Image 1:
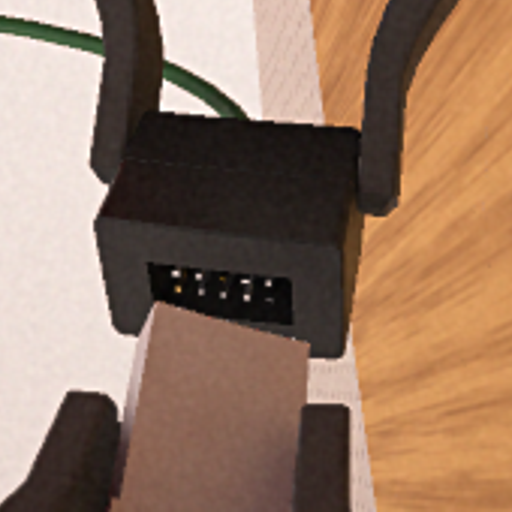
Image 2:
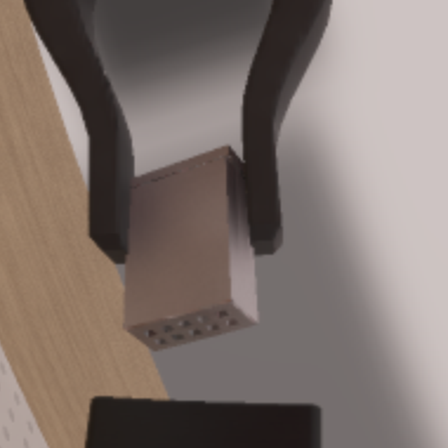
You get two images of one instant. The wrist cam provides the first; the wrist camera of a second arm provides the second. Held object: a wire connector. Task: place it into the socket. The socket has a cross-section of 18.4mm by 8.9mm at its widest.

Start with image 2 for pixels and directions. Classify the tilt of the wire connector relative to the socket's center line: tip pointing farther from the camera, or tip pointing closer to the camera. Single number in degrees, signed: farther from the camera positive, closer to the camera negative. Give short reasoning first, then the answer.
Tip at x=190, y=328
20 mm back along its center line: x=189, y=218
If it were straight, that would be at x=200, y=213
The difference has a component of 5.3 px farther from the camera
At about 3.25 px/mm, that's 5.3 / 3.25 = 1.6 mm
Its back end leans asin(1.6 / 20) = 5° that way, so its tip points closer to the camera
So: -5

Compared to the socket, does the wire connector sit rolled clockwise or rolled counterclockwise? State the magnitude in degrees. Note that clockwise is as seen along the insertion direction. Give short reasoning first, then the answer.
Across its tip, its midline runs from x=138, y=341 to x=245, y=313
Matched to the socket, that would run from x=129, y=331 to x=251, y=324
So it's rolled about 22° clockwise
So: Clockwise, 22°

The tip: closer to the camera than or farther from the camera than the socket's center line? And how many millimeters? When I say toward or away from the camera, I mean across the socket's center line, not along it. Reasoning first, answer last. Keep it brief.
Image 2: tip at x=190, y=328, socket at x=212, y=425
Image 1: tip at x=222, y=342, socket at x=220, y=295
Let g be the gap along the axis, d the offset away from image 2's camera, and s the offset to the right in image 2
s ≈ -4.2 mm
In image 2 it looks 14.1 mm out along the axis: 0.95 g - 0.3 d - 0.01 s = 14.1
In image 1 it looks 5.3 mm out along the axis: 0.74 g + 0.62 d + 0.27 s = 5.3
Solving: g = 13.1 mm, d = -5.3 mm
So: Closer, 5.3 mm

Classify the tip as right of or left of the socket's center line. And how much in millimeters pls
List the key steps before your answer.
Tip at x=190, y=328, socket at x=212, y=425
Gap along the axis ≈ 13.1 mm
Pushed straight in, it lands at x=183, y=411
Its miss has a component of 29.6 px left
Scale that way ≈ 7.09 px/mm
Offset = 29.6 / 7.09 = 4.2 mm
So: Left, 4.2 mm

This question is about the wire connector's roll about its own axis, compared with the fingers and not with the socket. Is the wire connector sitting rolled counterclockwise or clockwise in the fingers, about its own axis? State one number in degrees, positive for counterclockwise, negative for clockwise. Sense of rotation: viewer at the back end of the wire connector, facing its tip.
-22
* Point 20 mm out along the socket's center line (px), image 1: x=185, y=413
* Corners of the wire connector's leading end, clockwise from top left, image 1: x=156, y=298, x=309, y=342, x=284, y=380, x=137, y=340
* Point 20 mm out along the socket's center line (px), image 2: x=220, y=304
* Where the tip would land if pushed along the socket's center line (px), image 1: x=243, y=265

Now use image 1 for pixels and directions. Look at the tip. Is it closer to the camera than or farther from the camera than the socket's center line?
Closer

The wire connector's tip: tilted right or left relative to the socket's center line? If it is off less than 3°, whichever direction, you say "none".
Left

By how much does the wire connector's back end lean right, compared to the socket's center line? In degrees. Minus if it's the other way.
7
